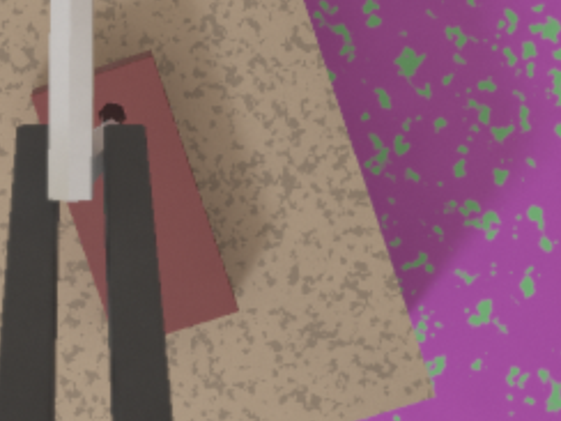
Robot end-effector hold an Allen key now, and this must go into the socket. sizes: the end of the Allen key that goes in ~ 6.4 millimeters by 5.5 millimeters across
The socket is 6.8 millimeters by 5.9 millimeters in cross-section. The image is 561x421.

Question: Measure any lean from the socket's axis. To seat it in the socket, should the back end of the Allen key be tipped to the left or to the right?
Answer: right
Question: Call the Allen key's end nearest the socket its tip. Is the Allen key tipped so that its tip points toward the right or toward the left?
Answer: Its tip points toward the right.
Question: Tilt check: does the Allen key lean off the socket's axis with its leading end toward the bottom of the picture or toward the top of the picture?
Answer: Down
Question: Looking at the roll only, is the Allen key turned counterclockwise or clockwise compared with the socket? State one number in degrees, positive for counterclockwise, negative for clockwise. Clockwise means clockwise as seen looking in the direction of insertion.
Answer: -18
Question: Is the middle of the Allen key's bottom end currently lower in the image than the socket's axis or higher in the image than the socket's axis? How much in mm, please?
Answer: 1.0 mm higher
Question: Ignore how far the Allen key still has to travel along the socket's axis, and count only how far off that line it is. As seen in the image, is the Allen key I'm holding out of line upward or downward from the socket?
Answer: upward
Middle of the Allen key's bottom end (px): [111, 133]
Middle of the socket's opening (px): [112, 115]
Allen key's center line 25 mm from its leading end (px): [102, 142]
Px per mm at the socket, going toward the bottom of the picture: 4.2
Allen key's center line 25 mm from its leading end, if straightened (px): [111, 165]
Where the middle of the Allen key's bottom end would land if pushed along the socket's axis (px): [111, 111]
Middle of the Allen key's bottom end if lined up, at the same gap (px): [112, 138]
